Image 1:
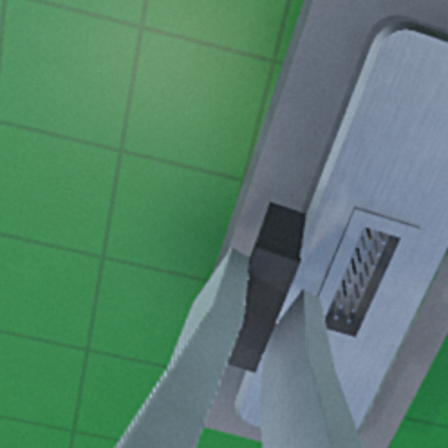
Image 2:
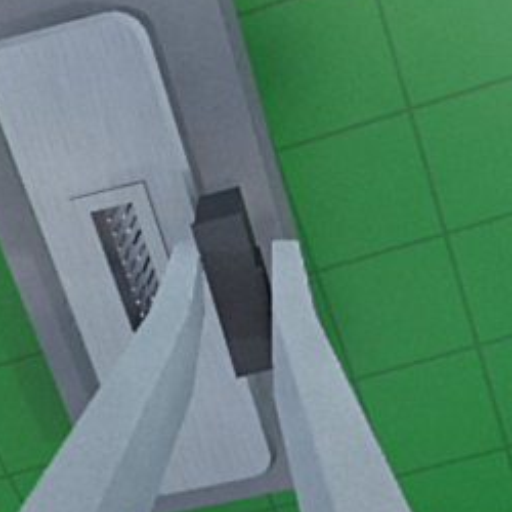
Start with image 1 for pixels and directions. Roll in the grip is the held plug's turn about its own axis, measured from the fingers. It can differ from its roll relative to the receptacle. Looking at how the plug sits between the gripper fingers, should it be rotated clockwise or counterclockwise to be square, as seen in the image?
Clockwise
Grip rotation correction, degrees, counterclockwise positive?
-15°
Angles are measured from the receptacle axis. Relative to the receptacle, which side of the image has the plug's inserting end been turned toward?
Right
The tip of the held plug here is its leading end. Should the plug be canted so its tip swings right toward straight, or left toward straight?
Left
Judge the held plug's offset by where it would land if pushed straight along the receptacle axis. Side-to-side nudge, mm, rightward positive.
26.4 mm
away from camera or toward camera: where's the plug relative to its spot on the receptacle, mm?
toward camera, 12.7 mm
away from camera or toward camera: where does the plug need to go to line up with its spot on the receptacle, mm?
away from camera, 12.7 mm
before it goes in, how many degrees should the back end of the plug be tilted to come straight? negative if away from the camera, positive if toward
+3°
